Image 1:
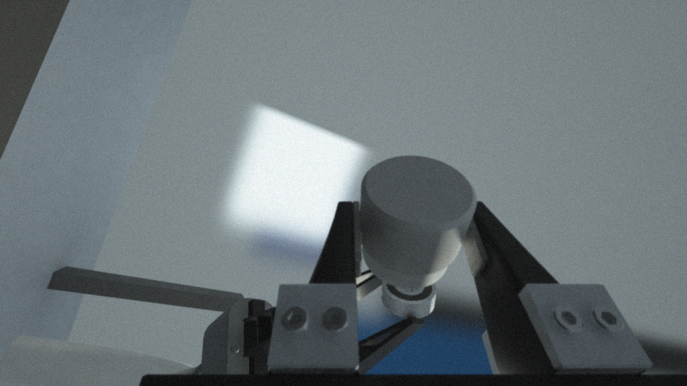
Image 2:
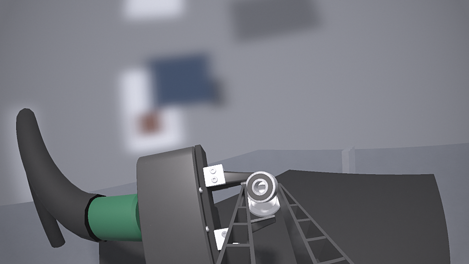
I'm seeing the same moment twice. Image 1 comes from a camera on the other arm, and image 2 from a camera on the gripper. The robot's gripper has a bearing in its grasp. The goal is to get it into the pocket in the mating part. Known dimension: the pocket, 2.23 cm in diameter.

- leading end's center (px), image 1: (408, 285)
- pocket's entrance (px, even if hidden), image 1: (404, 250)
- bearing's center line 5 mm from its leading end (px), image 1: (408, 294)
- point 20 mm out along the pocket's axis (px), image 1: (397, 282)
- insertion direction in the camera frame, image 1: [0.00, -0.74, -0.67]
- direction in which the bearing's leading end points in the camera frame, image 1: [0.00, -0.92, -0.38]
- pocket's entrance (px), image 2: (263, 197)
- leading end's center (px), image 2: (263, 187)
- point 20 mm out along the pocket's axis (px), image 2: (263, 195)
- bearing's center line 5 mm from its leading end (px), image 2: (261, 187)
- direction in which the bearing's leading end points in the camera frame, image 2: [0.45, 0.33, 0.83]
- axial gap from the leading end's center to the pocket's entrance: 24.0 mm
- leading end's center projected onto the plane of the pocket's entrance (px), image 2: (263, 191)
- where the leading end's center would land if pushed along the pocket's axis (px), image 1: (418, 248)
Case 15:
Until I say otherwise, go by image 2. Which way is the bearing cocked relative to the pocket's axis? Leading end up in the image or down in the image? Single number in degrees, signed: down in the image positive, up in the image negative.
-4
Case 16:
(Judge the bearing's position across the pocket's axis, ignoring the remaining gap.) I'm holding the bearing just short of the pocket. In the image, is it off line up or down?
up
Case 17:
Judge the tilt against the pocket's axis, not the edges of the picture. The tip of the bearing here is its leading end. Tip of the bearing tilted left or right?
Right
